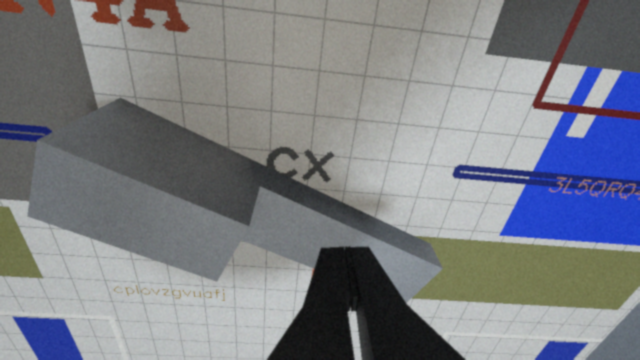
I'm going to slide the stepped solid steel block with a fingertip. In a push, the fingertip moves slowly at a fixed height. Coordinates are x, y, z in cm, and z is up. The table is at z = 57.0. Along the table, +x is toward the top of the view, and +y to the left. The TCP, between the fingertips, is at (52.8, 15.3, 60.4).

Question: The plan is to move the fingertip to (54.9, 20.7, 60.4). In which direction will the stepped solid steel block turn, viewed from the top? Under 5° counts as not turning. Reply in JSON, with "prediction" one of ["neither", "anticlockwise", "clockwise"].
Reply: {"prediction": "anticlockwise"}

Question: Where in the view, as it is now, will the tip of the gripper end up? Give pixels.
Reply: (170, 207)

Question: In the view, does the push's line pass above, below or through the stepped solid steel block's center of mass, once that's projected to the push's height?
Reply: Above it
